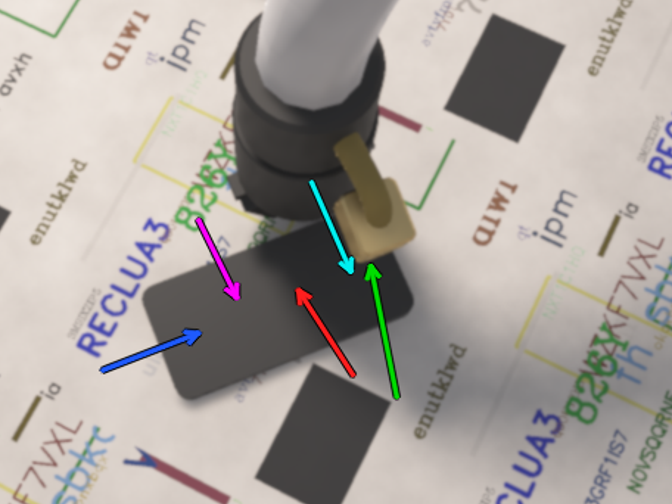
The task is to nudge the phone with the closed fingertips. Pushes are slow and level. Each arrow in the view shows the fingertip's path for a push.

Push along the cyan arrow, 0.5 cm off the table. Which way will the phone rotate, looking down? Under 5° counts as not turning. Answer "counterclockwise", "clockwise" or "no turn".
clockwise
